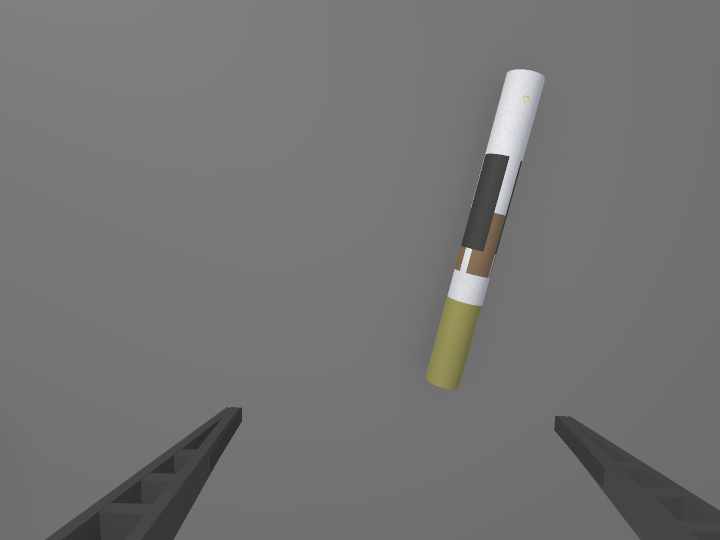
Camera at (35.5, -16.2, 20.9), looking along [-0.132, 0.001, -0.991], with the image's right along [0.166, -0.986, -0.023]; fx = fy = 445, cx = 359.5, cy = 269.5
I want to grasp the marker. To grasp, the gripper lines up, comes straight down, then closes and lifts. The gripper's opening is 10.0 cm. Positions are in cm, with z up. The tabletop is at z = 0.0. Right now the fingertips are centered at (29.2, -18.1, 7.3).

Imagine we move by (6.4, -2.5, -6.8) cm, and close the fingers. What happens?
It's held firmly, and lifts cleanly.

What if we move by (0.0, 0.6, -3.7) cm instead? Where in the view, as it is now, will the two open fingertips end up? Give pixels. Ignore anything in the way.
(254, 370) and (502, 377)

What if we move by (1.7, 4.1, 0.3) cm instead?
(114, 345) and (438, 353)

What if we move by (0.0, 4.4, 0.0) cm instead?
(107, 391) and (418, 399)

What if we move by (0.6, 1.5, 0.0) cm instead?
(199, 389) and (513, 397)

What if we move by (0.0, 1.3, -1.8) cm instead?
(221, 385) and (498, 393)

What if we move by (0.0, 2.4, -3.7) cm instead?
(209, 363) and (457, 369)

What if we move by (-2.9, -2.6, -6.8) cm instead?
(328, 416) and (536, 422)
